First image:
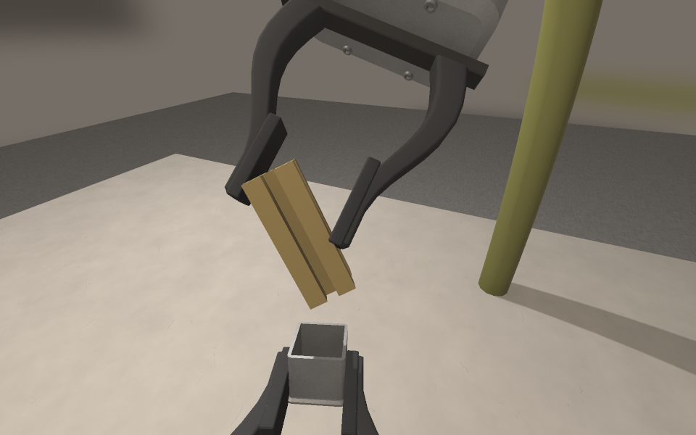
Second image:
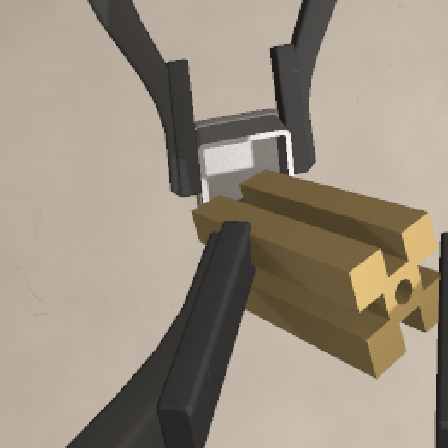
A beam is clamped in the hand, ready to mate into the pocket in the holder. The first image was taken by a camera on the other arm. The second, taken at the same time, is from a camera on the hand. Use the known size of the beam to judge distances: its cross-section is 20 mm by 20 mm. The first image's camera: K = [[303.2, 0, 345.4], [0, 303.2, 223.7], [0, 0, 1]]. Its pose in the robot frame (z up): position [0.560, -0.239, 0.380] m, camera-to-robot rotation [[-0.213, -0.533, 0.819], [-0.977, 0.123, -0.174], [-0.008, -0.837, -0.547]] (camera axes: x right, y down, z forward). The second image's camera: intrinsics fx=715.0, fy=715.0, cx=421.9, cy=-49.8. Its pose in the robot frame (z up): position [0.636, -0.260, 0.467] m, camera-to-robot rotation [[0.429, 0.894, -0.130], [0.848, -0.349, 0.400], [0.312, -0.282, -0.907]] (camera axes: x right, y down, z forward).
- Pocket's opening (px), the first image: (319, 339)
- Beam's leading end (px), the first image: (331, 287)
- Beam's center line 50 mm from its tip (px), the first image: (276, 182)
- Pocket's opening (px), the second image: (249, 181)
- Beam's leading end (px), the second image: (240, 229)
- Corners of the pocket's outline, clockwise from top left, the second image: (203, 149), (285, 134), (292, 211), (212, 229)
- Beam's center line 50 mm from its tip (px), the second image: (385, 284)
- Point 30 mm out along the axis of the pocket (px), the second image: (264, 218)
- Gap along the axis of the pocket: 24.3 mm
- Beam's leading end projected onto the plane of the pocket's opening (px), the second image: (231, 197)
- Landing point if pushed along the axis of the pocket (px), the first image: (331, 335)
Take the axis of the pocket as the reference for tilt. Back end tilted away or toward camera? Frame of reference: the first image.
away
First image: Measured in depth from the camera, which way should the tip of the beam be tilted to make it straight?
Away from the camera
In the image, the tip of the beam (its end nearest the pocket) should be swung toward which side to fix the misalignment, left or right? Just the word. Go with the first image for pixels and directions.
left
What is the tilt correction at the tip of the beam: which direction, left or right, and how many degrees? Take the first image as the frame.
Left, 25°
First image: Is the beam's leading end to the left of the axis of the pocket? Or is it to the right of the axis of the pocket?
Right
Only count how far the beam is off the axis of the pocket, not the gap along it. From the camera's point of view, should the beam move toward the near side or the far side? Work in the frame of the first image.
Toward the near side.
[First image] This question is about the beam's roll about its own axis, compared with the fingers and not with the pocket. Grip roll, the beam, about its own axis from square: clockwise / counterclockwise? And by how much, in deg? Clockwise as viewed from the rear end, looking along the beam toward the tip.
Counterclockwise, 22 degrees
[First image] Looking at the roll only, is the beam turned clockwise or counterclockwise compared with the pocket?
Counterclockwise
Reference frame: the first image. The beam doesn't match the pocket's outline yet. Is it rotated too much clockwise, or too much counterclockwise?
It's rotated too much counterclockwise.
